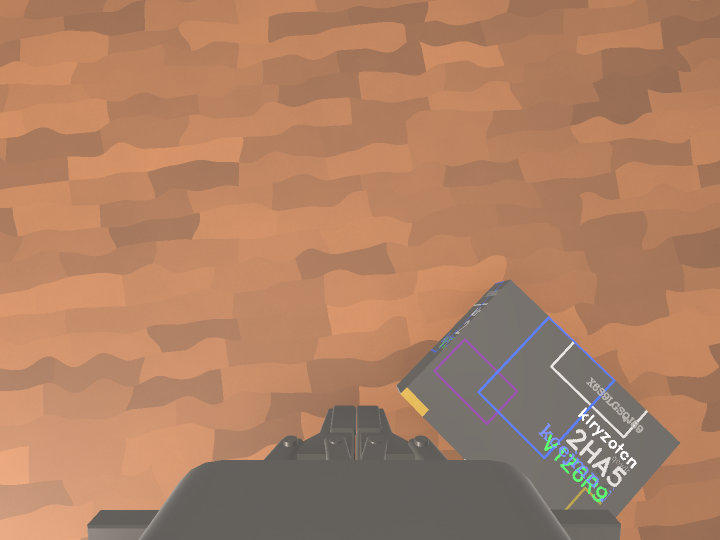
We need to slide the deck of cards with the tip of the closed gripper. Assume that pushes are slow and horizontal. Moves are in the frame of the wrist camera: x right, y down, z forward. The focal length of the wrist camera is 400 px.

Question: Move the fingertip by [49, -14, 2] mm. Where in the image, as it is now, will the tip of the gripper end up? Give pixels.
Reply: [474, 385]

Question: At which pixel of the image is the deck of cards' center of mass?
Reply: [529, 412]

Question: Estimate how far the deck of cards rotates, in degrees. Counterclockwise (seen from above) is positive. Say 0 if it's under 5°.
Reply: -26

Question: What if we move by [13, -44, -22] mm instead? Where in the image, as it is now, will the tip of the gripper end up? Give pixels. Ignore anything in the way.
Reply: [391, 318]
